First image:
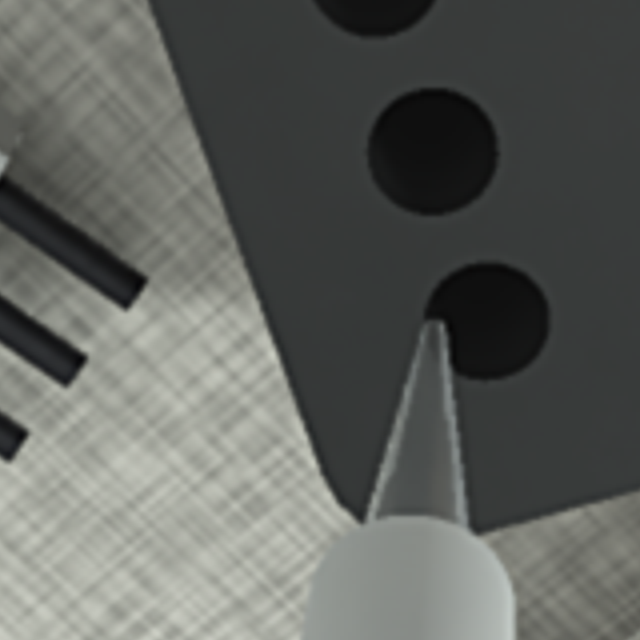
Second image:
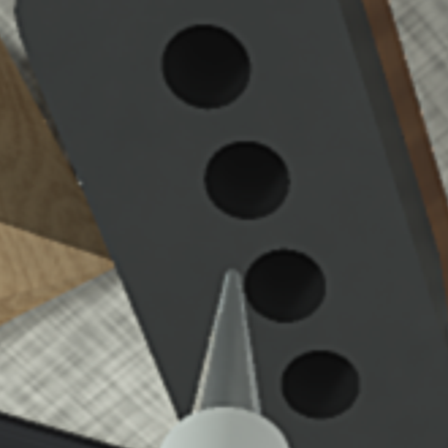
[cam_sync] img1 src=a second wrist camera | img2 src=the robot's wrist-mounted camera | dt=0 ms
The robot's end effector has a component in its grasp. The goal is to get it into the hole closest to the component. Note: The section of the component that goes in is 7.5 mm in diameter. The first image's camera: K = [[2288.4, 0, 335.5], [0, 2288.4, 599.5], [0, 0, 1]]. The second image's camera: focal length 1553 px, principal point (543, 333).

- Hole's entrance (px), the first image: (432, 152)
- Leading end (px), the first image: (434, 329)
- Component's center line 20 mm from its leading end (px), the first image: (424, 446)
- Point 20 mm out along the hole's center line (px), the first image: (434, 230)
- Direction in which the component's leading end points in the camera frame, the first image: [0.07, -0.48, 0.87]
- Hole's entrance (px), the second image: (247, 180)
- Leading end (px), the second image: (232, 276)
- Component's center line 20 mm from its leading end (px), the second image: (229, 356)
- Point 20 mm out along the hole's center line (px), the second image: (239, 239)
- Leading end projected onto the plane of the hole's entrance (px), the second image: (248, 166)
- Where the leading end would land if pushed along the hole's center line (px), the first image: (430, 175)

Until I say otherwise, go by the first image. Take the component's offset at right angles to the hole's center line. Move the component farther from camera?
No

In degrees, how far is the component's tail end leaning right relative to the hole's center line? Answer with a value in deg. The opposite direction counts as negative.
-2.3

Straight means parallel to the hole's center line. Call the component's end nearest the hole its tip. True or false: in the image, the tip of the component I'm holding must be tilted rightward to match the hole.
False

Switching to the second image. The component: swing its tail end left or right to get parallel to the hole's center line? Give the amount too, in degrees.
2.2° left

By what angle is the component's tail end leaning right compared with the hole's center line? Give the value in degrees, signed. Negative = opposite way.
2.2
